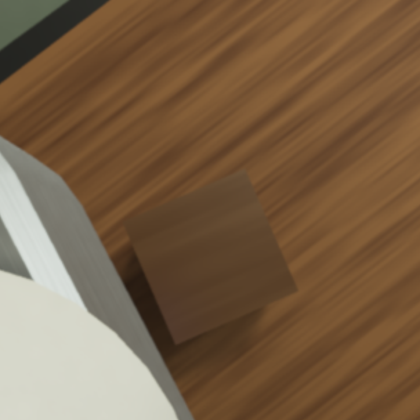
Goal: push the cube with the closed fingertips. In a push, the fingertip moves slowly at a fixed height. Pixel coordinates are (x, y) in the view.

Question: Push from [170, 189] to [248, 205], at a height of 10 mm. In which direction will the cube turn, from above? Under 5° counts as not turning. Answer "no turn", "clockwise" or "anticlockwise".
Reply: clockwise
